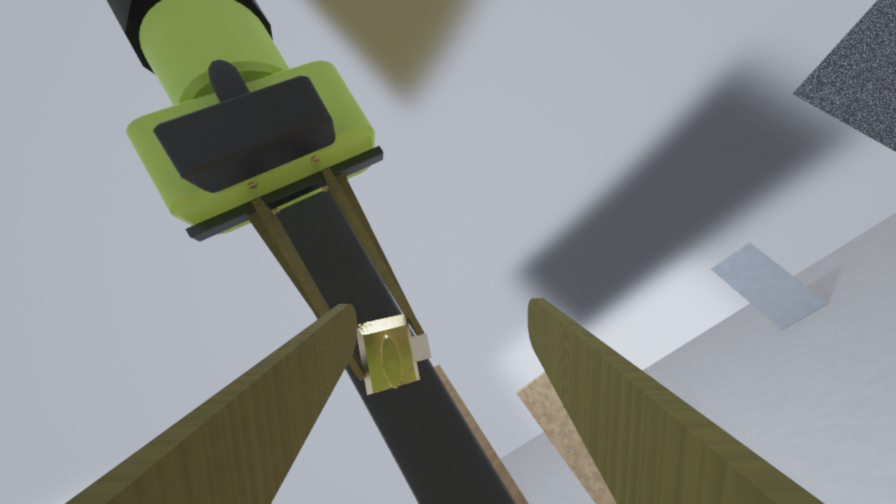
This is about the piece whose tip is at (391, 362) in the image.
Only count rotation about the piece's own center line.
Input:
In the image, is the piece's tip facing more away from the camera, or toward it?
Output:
toward

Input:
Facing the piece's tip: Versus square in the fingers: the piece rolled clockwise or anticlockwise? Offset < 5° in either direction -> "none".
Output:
clockwise

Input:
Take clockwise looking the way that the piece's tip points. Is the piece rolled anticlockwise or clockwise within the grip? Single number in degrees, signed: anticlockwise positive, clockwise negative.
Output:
20
